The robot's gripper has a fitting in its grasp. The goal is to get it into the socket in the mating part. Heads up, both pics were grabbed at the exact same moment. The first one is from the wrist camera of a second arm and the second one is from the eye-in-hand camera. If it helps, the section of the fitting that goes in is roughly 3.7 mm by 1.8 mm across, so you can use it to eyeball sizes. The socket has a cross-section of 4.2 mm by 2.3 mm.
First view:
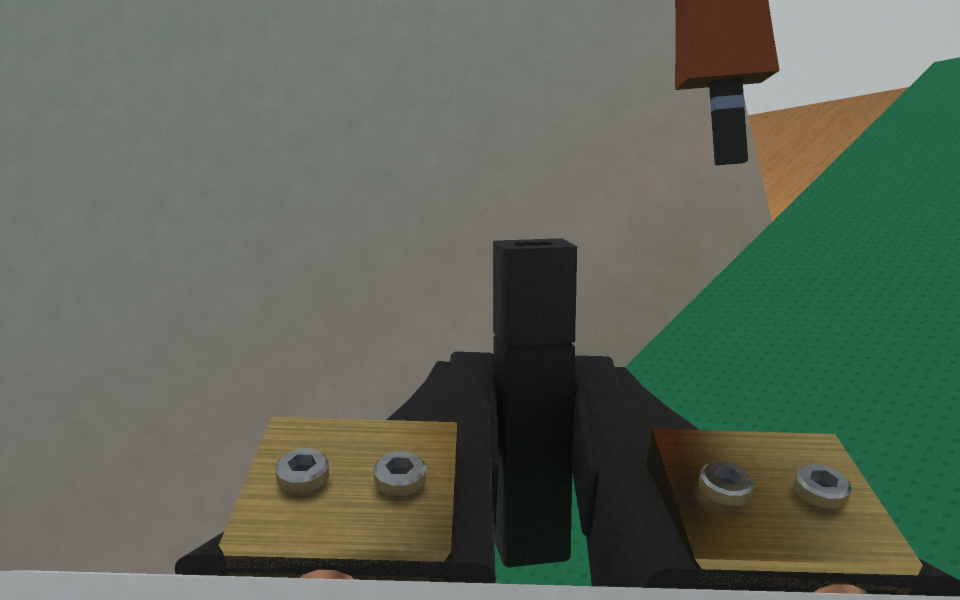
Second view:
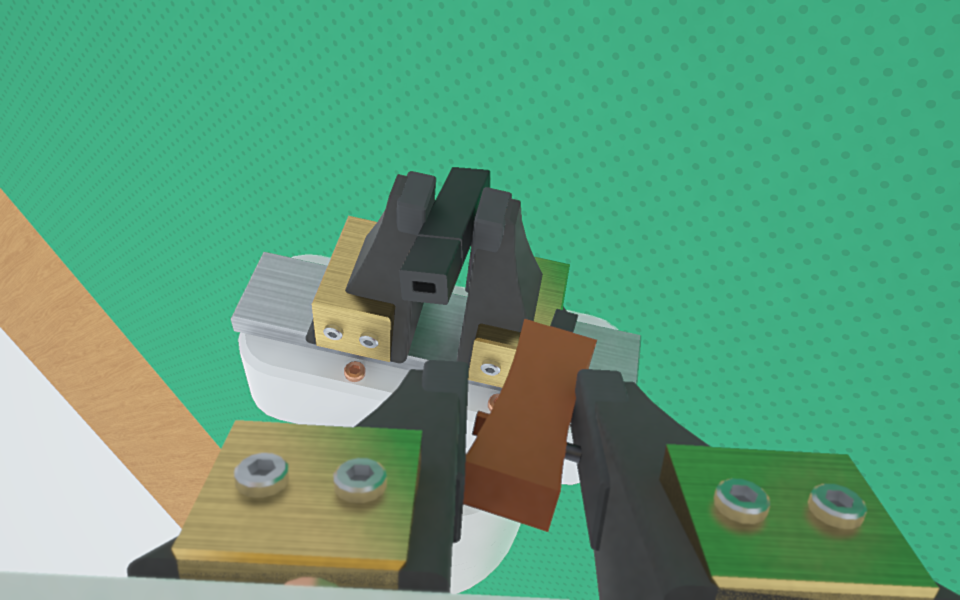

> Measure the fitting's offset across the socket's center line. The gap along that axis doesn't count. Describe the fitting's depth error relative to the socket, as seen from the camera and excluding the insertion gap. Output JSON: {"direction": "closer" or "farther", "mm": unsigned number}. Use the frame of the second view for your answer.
{"direction": "closer", "mm": 11}

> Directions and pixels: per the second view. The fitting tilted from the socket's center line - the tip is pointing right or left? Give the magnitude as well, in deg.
Right, 5.2°

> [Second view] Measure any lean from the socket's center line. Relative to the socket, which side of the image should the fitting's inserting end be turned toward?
Left

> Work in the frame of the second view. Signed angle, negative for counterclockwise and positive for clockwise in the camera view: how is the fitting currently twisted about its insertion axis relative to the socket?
9.3°

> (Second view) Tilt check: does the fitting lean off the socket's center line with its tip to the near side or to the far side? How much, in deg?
Far side, 10.5°

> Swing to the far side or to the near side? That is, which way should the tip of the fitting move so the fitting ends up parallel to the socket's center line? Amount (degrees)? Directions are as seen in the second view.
Near side, 10.5°

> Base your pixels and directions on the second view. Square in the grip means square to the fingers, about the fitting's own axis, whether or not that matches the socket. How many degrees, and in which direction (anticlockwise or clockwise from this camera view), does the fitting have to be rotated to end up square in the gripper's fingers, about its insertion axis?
7.1°, anticlockwise

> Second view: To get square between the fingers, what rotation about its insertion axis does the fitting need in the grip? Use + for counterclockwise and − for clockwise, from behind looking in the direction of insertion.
7.1°
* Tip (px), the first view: (731, 163)
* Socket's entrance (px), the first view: (534, 243)
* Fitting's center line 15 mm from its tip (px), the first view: (722, 41)
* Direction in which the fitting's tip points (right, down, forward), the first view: [0.08, 1.00, 0.04]
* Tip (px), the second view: (566, 315)
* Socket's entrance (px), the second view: (423, 287)
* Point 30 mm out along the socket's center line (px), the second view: (370, 407)
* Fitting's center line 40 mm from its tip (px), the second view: (514, 470)
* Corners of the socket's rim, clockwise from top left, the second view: (411, 281), (435, 283), (435, 294), (412, 291)
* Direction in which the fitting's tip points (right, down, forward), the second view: [0.25, -0.42, 0.87]
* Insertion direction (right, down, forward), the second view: [0.21, -0.60, 0.78]
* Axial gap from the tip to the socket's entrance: 9 mm
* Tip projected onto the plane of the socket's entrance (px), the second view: (572, 284)
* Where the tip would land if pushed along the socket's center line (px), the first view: (726, 231)

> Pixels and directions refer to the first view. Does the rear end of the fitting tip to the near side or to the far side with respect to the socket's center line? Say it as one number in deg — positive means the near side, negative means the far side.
-9.8

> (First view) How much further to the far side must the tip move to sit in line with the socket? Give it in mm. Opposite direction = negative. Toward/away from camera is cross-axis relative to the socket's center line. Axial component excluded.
-13

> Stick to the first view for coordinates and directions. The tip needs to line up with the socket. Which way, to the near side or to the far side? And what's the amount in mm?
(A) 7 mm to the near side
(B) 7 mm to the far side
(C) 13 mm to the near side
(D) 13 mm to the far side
C
